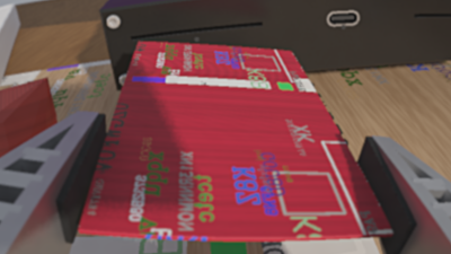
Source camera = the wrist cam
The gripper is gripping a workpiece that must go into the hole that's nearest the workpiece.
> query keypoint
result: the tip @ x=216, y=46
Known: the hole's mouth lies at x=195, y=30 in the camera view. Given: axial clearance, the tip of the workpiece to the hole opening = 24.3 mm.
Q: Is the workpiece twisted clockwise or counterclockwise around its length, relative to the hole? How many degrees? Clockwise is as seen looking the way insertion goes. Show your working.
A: Across its tip, its midline runs from x=142, y=42 to x=287, y=51
Matched to the hole, that would run from x=143, y=55 to x=288, y=39
So it's rolled about 11° clockwise
So: 11° clockwise
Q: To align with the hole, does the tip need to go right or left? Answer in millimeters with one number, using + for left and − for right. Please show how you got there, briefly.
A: Tip at x=216, y=46, hole at x=195, y=30
Gap along the axis ≈ 24.3 mm
Pushed straight in, it lands at x=213, y=26
Its miss has a component of 18.1 px right
Scale that way ≈ 2.46 px/mm
Offset = 18.1 / 2.46 = 7.4 mm
So: 7.4
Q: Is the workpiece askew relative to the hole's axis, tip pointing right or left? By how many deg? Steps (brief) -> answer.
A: Tip at x=216, y=46
50 mm back along its center line: x=228, y=121
If it were straight, that would be at x=224, y=119
The difference has a component of 4.0 px right
At about 4.28 px/mm, that's 4.0 / 4.28 = 0.9 mm
Its rear end leans asin(0.9 / 50) = 1° that way, so its tip points left
So: 1° left
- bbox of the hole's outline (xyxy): [132, 22, 259, 39]
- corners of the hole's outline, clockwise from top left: x=132, y=36, x=259, y=22, x=259, y=25, x=133, y=39
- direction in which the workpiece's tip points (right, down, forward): [-0.03, -0.52, 0.85]
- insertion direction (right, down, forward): [-0.01, -0.51, 0.86]
